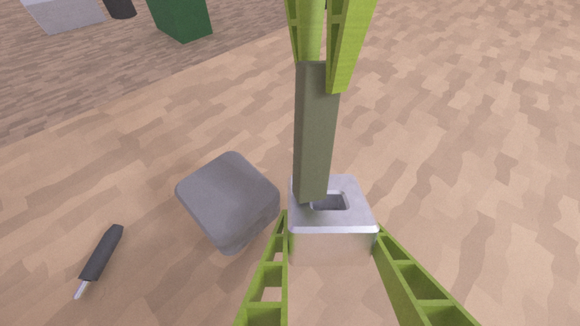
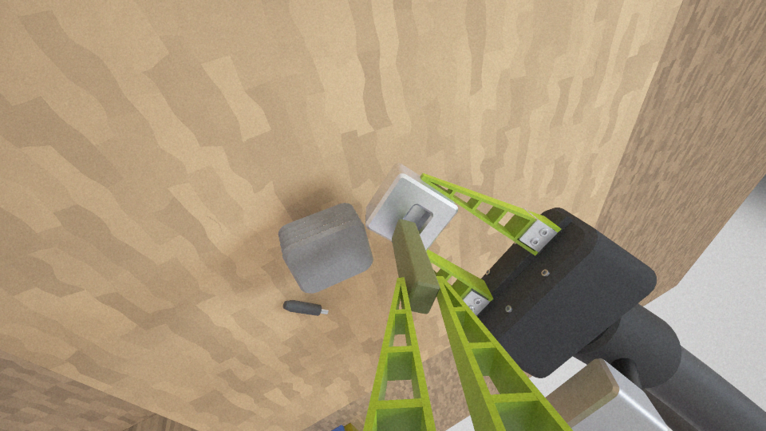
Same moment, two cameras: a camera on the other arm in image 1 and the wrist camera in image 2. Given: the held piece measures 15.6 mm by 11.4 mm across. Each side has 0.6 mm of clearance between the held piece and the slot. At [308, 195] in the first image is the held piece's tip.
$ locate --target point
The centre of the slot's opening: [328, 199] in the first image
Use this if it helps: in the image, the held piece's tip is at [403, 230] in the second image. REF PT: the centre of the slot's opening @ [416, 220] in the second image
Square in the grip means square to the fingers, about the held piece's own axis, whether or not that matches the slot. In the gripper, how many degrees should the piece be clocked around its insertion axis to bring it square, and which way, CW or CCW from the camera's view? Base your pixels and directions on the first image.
18° CCW
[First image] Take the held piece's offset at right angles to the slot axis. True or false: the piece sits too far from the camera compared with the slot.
True
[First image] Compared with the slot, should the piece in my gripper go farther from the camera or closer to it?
It should go closer to the camera.
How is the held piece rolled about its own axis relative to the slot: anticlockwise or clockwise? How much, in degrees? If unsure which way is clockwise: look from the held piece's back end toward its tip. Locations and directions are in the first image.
Anticlockwise, 15 degrees
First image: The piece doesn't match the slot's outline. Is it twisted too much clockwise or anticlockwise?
anticlockwise
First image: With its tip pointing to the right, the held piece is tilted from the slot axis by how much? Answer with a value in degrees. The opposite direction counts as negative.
-1
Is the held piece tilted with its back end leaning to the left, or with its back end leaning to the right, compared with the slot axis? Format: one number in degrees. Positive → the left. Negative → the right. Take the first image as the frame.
-1
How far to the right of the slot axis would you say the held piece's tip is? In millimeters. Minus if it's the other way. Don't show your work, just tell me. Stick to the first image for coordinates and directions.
-10.3
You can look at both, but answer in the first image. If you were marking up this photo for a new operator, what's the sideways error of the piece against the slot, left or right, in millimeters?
Left, 10.3 mm
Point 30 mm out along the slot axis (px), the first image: [334, 147]
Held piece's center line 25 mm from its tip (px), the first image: [312, 154]
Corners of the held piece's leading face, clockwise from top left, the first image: [293, 192], [317, 188], [324, 199], [299, 203]
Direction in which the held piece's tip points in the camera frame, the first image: [-0.02, 0.86, 0.52]
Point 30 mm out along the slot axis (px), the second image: [425, 245]
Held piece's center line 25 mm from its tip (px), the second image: [409, 251]
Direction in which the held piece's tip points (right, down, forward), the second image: [-0.06, -0.40, 0.91]
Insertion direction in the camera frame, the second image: [-0.05, -0.42, 0.91]
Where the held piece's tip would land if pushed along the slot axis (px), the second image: [403, 230]
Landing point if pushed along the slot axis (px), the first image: [308, 196]
